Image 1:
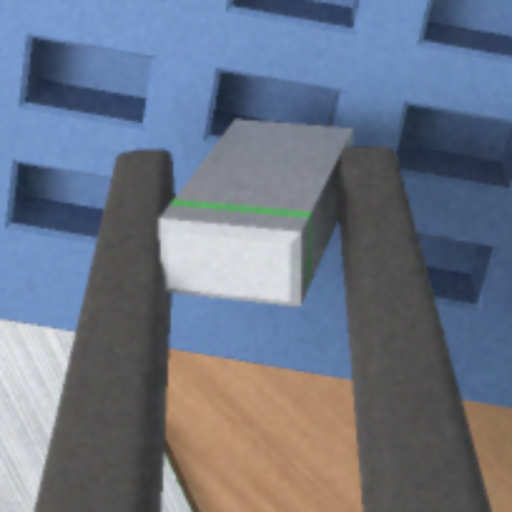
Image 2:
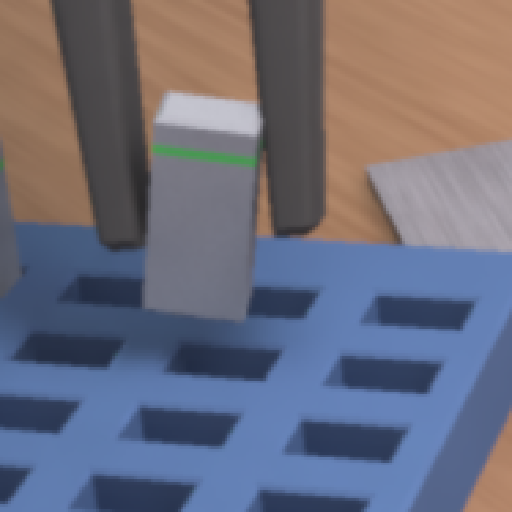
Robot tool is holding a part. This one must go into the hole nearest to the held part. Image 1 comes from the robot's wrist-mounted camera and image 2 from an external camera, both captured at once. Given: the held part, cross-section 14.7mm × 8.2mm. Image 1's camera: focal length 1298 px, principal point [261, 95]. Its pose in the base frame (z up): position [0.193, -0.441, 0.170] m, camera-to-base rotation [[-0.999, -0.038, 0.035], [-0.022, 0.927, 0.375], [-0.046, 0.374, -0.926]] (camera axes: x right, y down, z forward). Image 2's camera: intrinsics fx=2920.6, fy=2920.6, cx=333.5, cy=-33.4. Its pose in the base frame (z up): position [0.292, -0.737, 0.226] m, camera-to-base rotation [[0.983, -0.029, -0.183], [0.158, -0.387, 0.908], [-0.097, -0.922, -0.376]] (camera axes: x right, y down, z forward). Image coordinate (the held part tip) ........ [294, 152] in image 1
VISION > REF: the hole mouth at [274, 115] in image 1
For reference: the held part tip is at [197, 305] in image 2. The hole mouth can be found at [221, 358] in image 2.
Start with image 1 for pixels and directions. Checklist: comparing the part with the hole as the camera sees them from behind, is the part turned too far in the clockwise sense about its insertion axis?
No
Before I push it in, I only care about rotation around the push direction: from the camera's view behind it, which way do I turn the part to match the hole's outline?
Clockwise
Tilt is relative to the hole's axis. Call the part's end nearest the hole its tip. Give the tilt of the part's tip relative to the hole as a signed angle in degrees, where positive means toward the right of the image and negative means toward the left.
+11°
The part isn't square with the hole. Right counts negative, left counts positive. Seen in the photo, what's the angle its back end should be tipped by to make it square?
-11°
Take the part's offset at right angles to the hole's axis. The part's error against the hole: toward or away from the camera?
Away
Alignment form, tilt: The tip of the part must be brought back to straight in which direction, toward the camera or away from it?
The tip must be brought back 3° toward the camera.
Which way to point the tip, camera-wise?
Toward the camera.
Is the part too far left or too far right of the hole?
right
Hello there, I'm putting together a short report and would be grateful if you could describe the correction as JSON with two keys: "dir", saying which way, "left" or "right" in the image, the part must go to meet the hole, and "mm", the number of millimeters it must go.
{"dir": "left", "mm": 3.0}
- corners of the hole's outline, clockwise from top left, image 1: [220, 72], [340, 94], [326, 157], [209, 137]
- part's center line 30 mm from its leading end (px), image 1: [234, 253]
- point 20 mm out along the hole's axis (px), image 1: [267, 183]
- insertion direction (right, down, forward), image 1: [0.05, -0.37, 0.93]
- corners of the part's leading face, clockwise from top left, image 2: [158, 287], [244, 299], [237, 323], [150, 311]
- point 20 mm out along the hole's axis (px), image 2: [205, 237]
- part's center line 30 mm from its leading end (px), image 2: [209, 127]
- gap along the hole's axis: 8.2 mm
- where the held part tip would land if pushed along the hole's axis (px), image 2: [203, 354]
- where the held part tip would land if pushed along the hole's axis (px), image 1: [296, 126]
